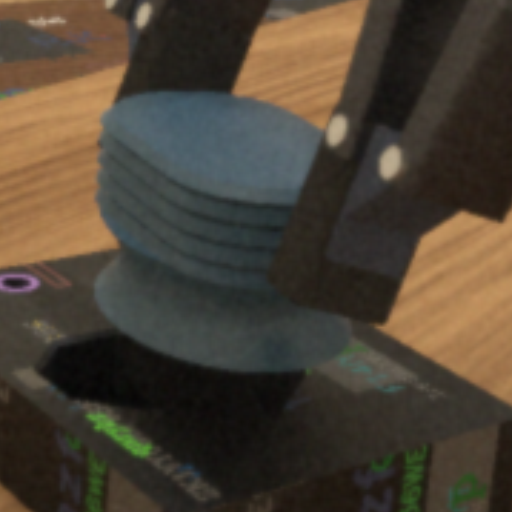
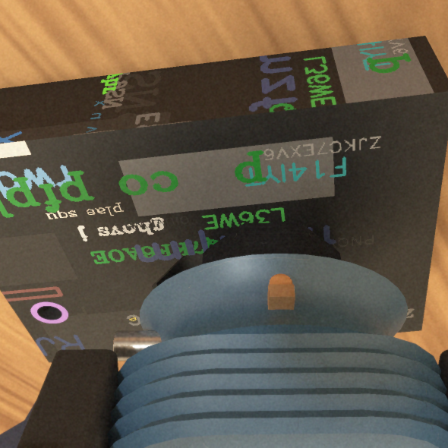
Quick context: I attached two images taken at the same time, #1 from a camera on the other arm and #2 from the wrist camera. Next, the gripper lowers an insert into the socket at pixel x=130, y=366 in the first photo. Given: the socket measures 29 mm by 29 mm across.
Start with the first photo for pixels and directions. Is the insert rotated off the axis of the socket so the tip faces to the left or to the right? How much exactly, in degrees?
0 degrees
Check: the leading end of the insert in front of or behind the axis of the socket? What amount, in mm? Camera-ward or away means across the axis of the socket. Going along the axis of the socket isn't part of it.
in front, 4.1 mm
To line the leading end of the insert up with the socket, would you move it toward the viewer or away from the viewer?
away
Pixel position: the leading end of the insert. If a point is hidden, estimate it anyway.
[215, 381]
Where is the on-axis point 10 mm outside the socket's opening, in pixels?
[134, 312]
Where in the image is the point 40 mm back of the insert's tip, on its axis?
[233, 156]
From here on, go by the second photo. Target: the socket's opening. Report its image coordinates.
[223, 296]
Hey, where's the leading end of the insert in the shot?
[269, 266]
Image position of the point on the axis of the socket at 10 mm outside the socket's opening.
[223, 334]
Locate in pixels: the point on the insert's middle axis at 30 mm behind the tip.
[278, 398]
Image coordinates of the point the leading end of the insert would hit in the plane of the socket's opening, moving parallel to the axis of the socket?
[269, 265]
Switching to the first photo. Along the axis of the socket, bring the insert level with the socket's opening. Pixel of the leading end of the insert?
[214, 381]
